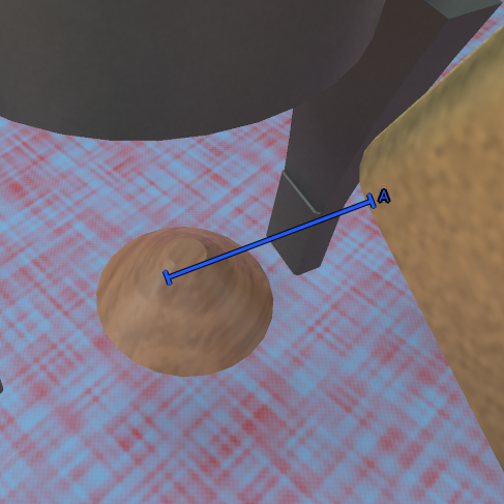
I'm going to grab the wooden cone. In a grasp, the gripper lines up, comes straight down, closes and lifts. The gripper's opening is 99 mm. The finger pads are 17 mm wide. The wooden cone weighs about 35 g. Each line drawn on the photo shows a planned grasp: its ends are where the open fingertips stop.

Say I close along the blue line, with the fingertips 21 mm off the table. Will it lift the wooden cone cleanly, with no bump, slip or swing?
No
